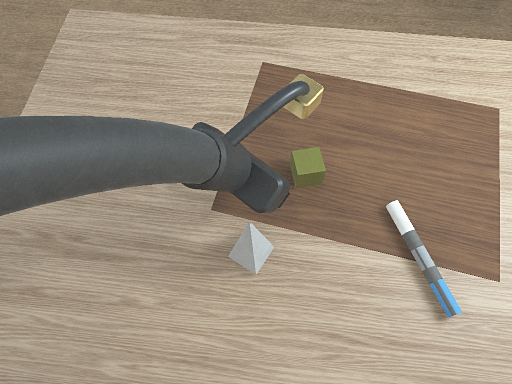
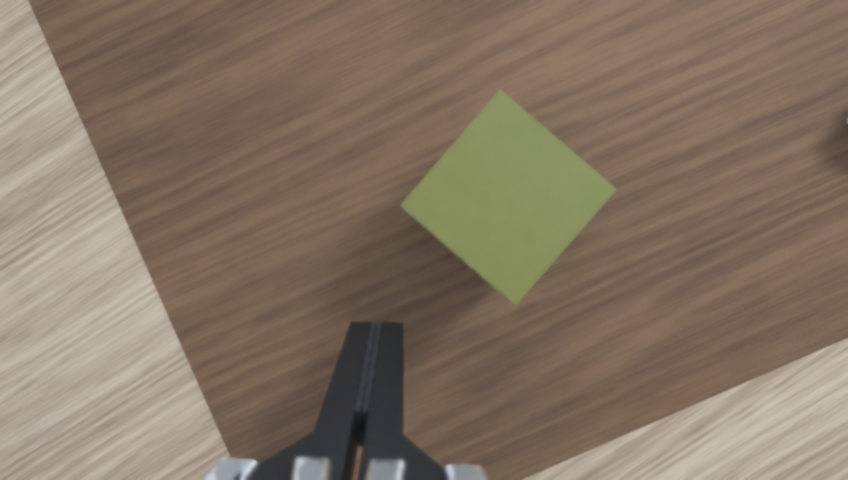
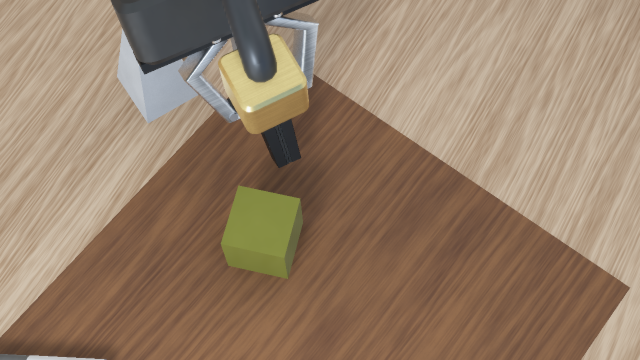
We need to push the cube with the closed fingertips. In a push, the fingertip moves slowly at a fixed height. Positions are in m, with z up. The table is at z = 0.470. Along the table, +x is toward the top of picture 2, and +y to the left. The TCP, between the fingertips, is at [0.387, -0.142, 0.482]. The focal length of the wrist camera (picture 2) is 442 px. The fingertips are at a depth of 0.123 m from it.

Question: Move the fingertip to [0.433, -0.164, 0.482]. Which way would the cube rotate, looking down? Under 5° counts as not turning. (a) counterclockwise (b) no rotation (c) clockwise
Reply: c

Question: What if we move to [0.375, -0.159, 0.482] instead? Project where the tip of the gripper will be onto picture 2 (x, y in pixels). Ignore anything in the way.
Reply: [441, 384]

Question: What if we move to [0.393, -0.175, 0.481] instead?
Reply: [497, 317]

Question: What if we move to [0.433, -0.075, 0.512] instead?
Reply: [49, 155]

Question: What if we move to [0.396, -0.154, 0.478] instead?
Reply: [421, 307]

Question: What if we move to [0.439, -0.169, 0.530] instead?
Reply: [505, 95]

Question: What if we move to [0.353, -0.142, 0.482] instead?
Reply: [377, 462]
